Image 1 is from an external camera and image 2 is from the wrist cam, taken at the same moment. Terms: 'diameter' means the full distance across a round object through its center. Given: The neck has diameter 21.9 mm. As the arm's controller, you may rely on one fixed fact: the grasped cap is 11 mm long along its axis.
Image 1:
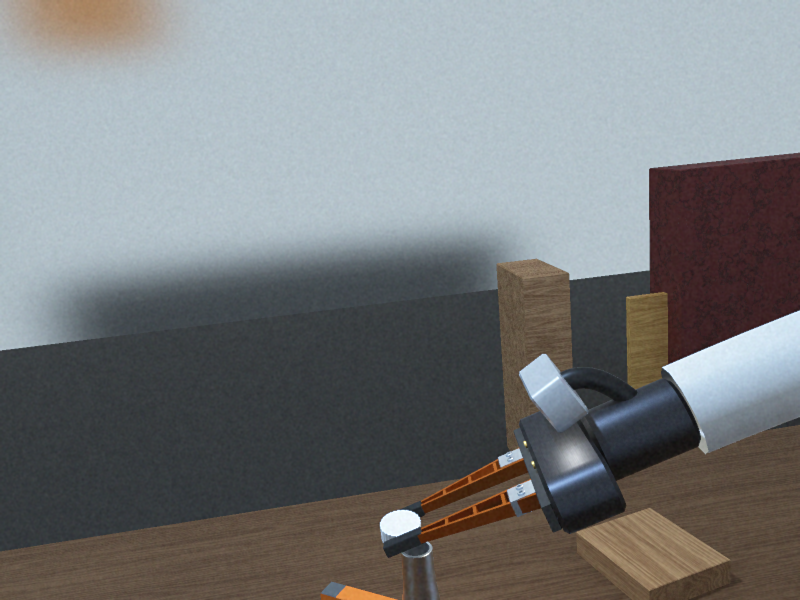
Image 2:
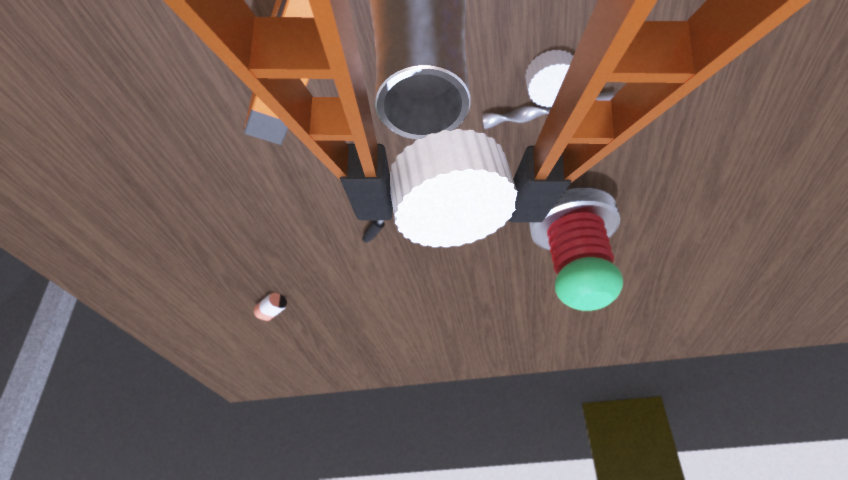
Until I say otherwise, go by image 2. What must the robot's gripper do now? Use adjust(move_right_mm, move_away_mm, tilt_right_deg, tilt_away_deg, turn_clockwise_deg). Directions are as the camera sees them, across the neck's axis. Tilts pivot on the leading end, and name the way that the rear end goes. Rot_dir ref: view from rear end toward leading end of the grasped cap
adjust(-4.6, -9.0, -7, -1, 0)

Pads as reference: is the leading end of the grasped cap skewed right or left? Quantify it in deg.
Left, 10°
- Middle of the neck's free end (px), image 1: [416, 548]
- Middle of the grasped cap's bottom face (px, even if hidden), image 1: [401, 536]
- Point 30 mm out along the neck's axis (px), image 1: [412, 508]
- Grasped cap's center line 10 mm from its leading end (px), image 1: [400, 524]
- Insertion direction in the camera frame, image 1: [0.09, 0.97, 0.23]
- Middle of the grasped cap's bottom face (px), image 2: [447, 172]
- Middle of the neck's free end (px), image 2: [423, 106]
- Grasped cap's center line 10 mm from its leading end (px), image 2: [455, 207]
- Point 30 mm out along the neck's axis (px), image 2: [428, 209]
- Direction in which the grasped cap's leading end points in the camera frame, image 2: [-0.16, -0.82, 0.56]
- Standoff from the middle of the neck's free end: 13 mm
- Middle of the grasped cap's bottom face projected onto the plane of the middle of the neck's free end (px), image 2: [444, 133]
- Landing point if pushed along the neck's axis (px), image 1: [403, 553]
